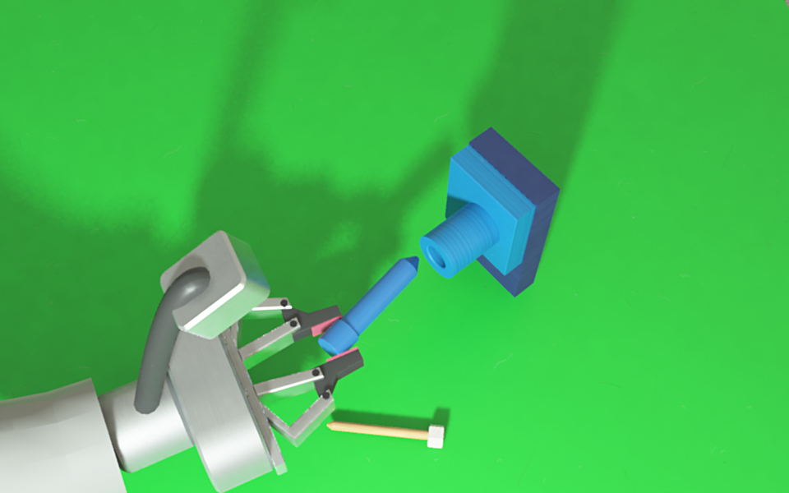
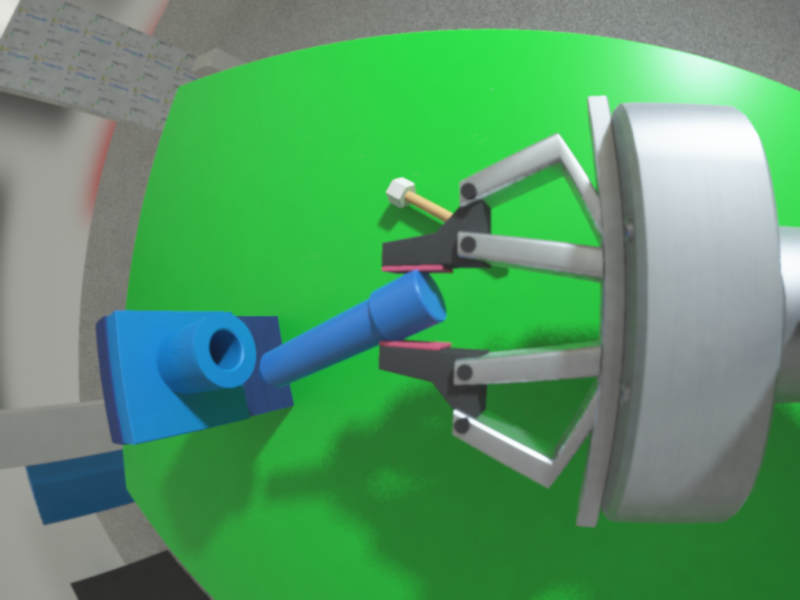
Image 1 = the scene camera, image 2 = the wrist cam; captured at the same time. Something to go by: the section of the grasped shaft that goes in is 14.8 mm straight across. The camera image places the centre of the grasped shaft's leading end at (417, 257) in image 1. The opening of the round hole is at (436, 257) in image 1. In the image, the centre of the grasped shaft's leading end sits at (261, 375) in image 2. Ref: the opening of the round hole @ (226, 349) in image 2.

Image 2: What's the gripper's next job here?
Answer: Tilt the grasped shaft's back end 10° toward the bottom of the picture, pivoting on its tip. Move the grasped shaft 13.4 mm toward the top of the picture and 11.6 mm to the near side. Then slide it straight in.
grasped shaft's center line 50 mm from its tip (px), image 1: (363, 313)
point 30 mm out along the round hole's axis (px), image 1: (398, 285)
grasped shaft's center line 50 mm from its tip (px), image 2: (352, 332)
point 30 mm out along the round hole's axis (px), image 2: (275, 335)
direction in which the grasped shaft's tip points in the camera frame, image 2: [-0.81, 0.40, 0.42]
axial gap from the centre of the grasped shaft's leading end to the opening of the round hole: 3.9 mm
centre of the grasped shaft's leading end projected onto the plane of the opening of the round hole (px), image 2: (256, 376)
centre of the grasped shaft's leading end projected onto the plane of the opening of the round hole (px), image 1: (421, 254)
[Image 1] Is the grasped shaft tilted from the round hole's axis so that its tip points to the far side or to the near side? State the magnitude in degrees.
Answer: far side, 3°
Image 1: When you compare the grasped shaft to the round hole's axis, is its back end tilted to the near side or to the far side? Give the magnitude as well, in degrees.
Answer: near side, 3°
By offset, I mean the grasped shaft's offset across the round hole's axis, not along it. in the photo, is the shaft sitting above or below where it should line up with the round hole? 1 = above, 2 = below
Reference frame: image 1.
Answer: 1
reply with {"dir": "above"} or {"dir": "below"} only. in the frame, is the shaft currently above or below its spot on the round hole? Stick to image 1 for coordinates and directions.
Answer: {"dir": "above"}
